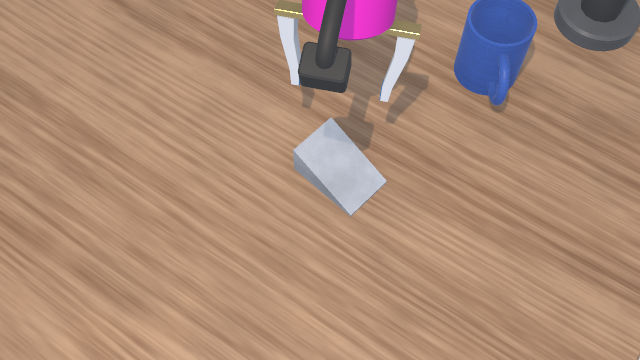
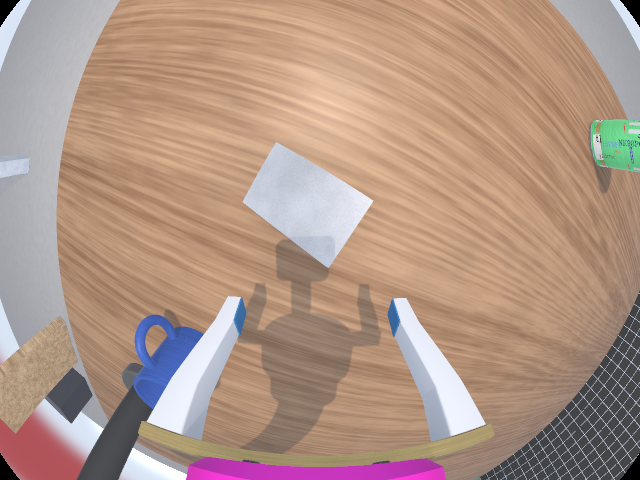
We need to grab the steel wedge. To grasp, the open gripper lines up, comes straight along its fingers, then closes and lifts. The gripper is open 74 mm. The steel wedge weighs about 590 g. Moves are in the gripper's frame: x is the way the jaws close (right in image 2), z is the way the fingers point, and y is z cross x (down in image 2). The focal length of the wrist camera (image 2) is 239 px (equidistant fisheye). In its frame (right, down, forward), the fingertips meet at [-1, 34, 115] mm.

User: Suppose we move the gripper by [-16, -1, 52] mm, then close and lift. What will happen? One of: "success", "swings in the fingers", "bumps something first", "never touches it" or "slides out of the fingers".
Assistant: slides out of the fingers
